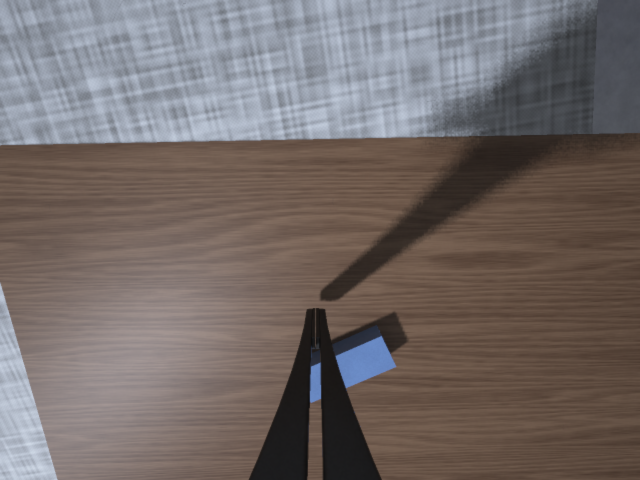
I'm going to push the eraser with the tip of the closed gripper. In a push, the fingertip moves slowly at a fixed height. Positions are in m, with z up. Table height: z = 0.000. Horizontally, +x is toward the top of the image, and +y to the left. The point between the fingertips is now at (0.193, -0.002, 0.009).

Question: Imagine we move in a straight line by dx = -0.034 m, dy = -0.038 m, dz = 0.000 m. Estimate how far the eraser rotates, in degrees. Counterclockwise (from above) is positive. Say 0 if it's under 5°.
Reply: -37
